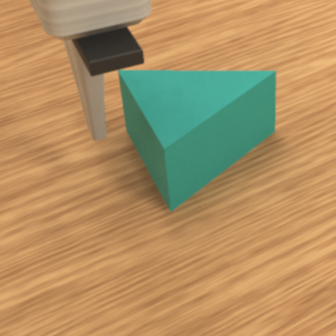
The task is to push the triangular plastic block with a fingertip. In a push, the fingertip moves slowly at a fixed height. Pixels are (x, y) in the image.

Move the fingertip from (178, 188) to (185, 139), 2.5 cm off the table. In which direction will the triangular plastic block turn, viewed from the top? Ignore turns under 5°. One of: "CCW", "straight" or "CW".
CW
